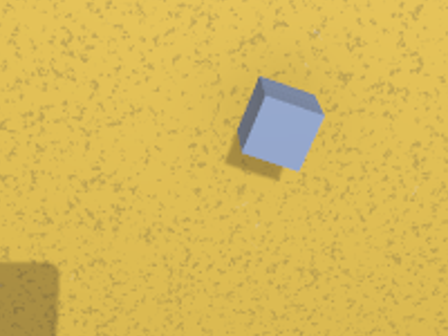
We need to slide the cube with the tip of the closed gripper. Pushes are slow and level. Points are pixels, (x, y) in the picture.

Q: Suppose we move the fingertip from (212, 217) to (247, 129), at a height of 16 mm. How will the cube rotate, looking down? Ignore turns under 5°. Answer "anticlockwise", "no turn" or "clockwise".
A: clockwise
